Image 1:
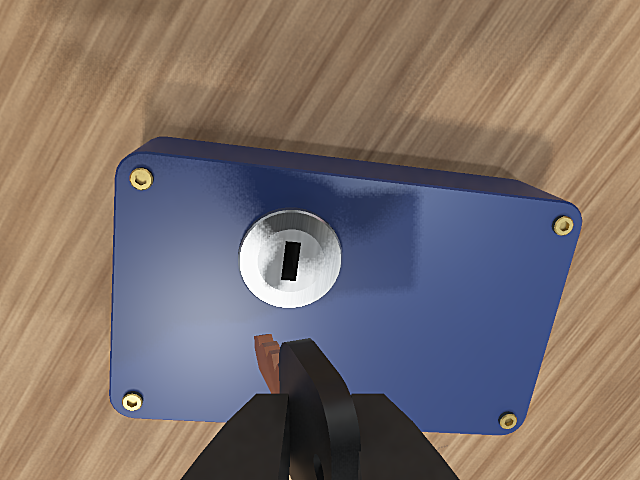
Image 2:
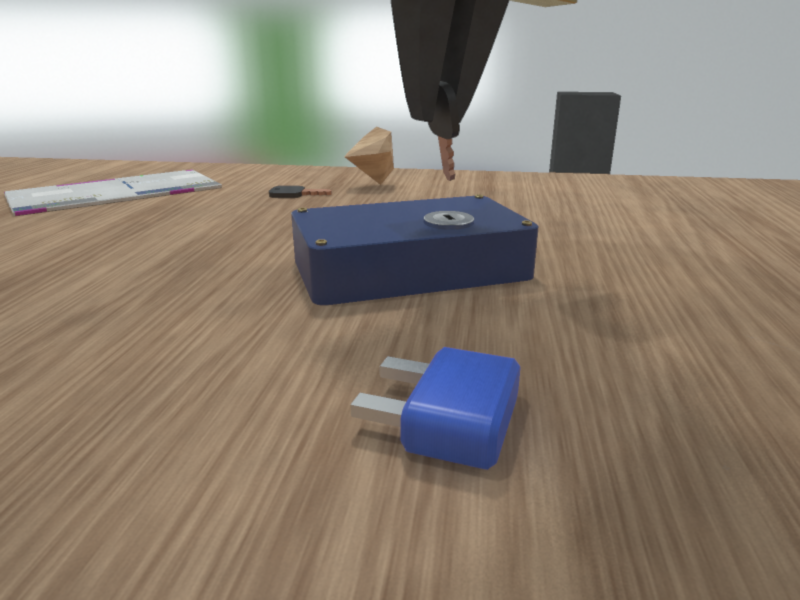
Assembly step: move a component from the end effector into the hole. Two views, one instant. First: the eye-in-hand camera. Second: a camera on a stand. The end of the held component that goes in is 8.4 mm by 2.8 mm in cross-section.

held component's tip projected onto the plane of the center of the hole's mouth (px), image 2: (450, 209)
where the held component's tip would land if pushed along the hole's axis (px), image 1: (260, 309)
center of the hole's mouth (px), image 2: (448, 217)
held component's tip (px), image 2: (451, 179)
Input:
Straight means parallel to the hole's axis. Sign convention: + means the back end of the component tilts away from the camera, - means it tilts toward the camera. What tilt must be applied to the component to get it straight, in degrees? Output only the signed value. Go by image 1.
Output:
+3
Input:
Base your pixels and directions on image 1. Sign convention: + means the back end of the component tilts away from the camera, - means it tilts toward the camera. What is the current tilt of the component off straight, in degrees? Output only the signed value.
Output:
-3
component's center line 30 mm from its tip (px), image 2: (441, 114)
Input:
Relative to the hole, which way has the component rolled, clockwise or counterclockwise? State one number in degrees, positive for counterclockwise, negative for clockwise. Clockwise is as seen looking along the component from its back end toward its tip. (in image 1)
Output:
+8
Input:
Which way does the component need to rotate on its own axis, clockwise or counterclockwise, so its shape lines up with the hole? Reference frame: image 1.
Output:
clockwise
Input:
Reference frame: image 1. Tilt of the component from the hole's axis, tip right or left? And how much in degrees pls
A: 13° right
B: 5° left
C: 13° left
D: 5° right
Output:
C
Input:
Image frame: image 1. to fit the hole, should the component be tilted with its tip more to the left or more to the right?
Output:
right
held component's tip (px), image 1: (261, 340)
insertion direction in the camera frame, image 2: [0.00, 0.92, 0.40]
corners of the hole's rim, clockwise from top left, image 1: (285, 241), (301, 242), (296, 281), (280, 279)
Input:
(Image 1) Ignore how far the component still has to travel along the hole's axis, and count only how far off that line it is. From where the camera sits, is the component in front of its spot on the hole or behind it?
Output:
behind
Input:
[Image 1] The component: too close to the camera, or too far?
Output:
Too far
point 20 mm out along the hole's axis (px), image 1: (297, 299)
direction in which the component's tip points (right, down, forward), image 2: [0.18, 0.83, 0.52]
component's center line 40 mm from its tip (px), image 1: (334, 470)
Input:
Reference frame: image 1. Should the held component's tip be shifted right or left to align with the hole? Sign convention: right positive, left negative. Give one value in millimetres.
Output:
+7.3
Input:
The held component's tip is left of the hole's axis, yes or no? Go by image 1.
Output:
yes
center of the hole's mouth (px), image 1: (290, 261)
